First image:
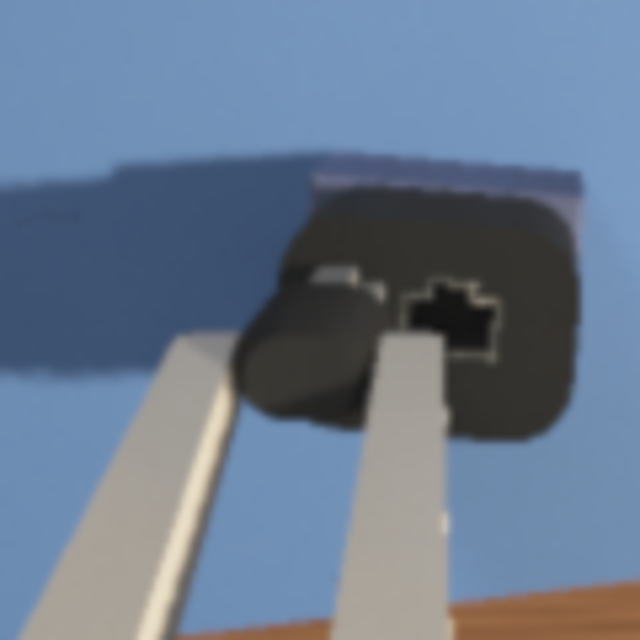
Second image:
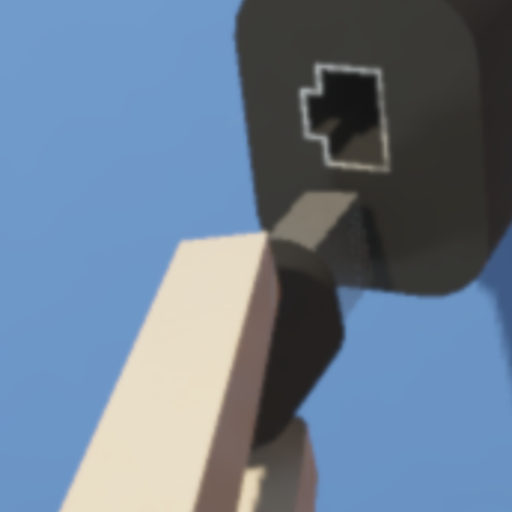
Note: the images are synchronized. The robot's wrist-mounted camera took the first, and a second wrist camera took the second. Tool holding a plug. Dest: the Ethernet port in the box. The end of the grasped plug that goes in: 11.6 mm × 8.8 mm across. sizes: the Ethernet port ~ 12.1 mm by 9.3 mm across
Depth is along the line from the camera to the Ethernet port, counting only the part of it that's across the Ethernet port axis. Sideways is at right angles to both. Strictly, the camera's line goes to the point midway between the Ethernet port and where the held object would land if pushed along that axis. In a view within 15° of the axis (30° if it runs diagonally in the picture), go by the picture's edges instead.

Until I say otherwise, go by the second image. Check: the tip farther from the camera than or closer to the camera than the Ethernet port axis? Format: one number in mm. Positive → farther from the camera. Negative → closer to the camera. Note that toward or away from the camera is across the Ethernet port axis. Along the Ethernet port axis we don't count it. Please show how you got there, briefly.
The second image: tip at [340, 235], Ethernet port at [352, 118]
The first image: tip at [339, 306], Ethernet port at [449, 326]
Let g be the gap along the axis, d the offset away from the second image's camera, and s the offset to the right in the second image
s ≈ 7.6 mm
In the second image it looks 11.4 mm out along the axis: 0.57 g + 0.82 d - 0.03 s = 11.4
In the first image it looks -14.6 mm across the axis (right is positive): -0.87 d - 0.5 s = -14.6
Solving: g = 2.5 mm, d = 12.4 mm
Answer: 12.4

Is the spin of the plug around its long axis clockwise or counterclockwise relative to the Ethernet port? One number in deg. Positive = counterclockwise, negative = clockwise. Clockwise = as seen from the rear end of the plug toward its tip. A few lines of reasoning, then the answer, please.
Across its tip, its midline runs from [306, 233] to [375, 236]
Matched to the Ethernet port, that would run from [306, 230] to [375, 239]
So it's rolled about 5° counterclockwise
Answer: 5
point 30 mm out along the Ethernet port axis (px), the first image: [435, 384]
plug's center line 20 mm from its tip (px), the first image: [320, 342]
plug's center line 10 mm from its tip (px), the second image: [307, 277]
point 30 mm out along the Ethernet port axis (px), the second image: [241, 245]
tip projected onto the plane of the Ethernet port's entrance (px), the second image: [348, 225]
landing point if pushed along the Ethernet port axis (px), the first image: [341, 303]

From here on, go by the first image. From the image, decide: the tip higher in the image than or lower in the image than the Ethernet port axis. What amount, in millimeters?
3.1 mm higher

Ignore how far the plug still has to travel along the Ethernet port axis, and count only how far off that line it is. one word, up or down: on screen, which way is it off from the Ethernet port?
up
